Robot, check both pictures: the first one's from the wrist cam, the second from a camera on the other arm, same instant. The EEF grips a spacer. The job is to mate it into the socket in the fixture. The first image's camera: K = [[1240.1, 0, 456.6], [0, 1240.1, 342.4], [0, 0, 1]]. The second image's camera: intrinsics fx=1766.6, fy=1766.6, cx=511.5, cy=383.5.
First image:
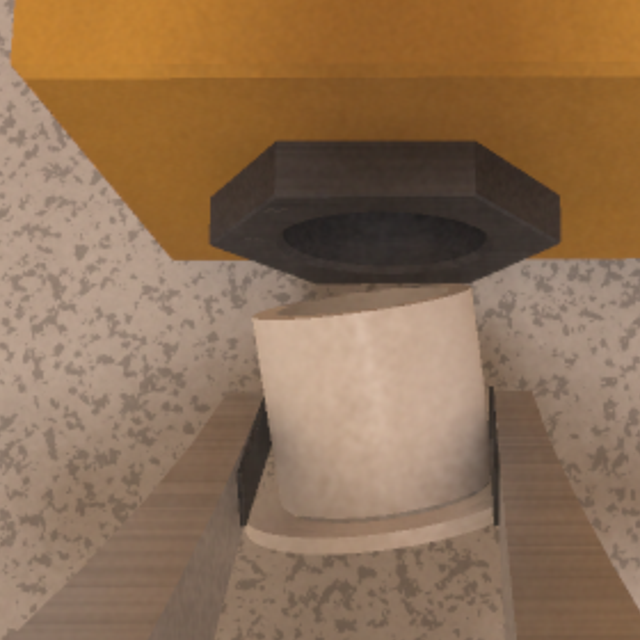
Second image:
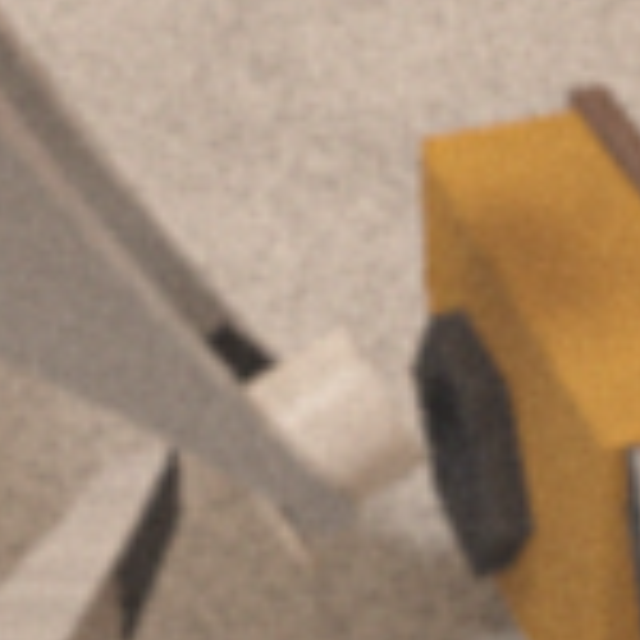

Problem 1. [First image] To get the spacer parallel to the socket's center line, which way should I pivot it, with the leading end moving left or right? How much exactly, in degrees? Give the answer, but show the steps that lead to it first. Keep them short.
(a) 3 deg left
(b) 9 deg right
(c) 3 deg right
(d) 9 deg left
Leading end at [362, 300]
20 mm back along its center line: [383, 449]
If it were straight, that would be at [360, 453]
The difference has a component of 22.8 px right
At about 7.72 px/mm, that's 22.8 / 7.72 = 3.0 mm
Its tail end leans asin(3.0 / 20) = 9° that way, so its leading end points left
So: b
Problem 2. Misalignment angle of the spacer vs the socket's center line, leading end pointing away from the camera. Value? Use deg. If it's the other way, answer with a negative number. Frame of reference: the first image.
-20
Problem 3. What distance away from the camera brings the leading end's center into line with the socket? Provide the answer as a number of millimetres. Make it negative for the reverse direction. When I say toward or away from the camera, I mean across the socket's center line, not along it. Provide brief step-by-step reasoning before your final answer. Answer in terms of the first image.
The first image: leading end at [362, 300], socket at [385, 245]
The second image: leading end at [382, 396], socket at [450, 449]
Let g be the gap along the axis, d the offset away from the first image's camera, and s the offset to the right in the first image
s ≈ -3.0 mm
In the first image it looks 7.2 mm out along the axis: 0.96 g + 0.28 d = 7.2
In the second image it looks -12.1 mm across the axis (down is positive): 0.69 d + 0.72 s = -12.1
Solving: g = 11.7 mm, d = -14.4 mm
So: 14.4
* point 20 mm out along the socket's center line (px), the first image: [383, 382]
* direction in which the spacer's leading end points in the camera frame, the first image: [-0.13, -0.98, -0.14]
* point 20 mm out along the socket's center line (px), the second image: [345, 474]
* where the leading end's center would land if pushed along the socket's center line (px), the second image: [445, 382]
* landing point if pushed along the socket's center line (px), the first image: [363, 214]
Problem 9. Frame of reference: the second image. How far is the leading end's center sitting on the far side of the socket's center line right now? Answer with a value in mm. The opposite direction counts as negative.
-8.0
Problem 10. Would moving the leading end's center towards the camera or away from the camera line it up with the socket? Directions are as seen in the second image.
away
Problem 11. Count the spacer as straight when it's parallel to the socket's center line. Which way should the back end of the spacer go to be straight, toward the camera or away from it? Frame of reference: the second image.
Toward the camera, by 8°.
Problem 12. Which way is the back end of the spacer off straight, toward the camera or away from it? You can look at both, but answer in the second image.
Away from the camera, by 8°.
